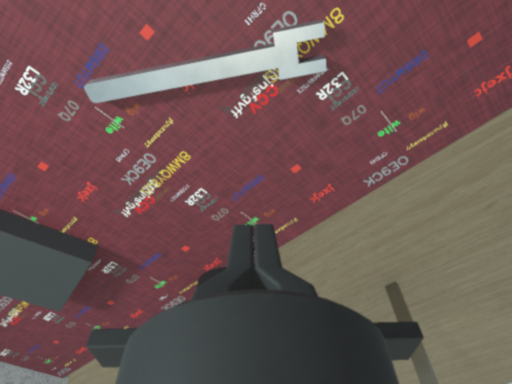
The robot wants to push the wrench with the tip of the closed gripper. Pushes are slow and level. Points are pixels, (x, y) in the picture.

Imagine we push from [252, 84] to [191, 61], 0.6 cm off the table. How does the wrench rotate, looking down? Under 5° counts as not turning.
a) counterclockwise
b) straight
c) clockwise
b
